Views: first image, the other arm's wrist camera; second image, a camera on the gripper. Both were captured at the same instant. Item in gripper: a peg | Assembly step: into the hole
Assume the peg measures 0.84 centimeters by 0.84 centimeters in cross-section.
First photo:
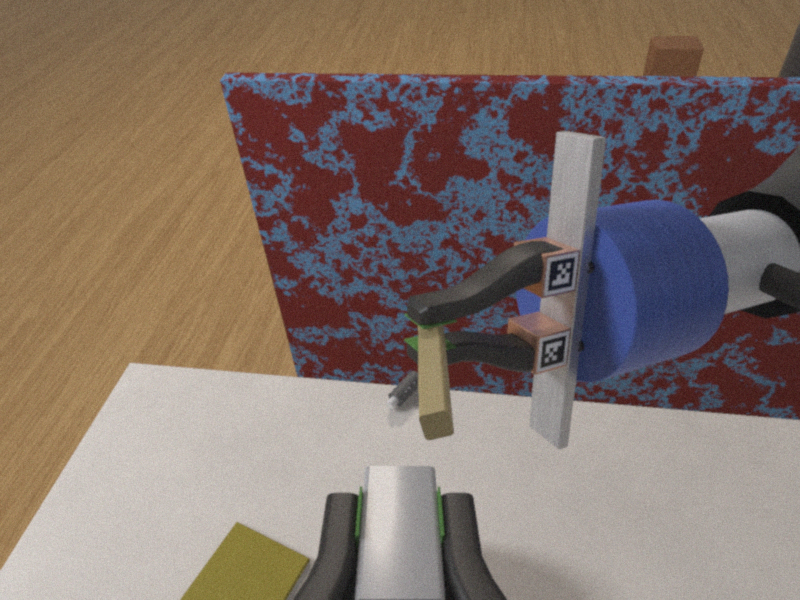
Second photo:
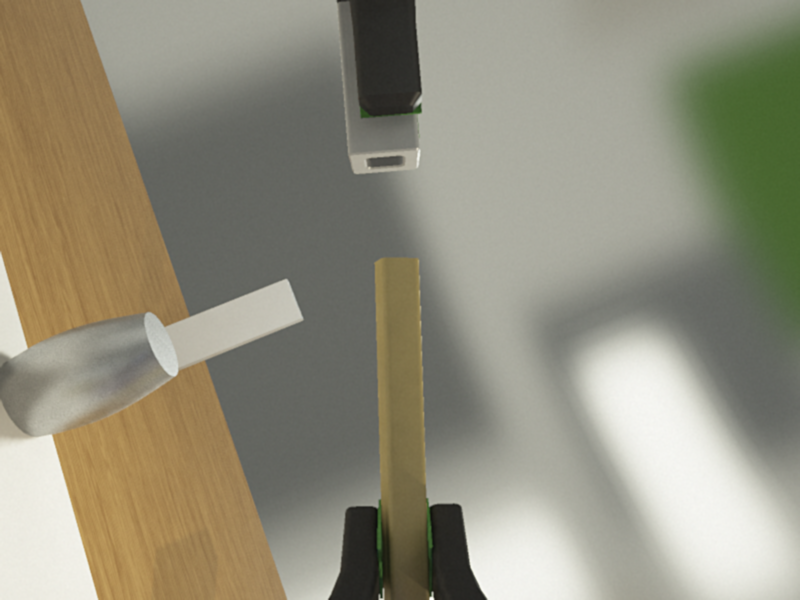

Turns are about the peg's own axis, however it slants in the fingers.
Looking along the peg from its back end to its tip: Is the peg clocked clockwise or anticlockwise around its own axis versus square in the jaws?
Clockwise
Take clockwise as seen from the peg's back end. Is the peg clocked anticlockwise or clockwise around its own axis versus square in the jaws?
Clockwise
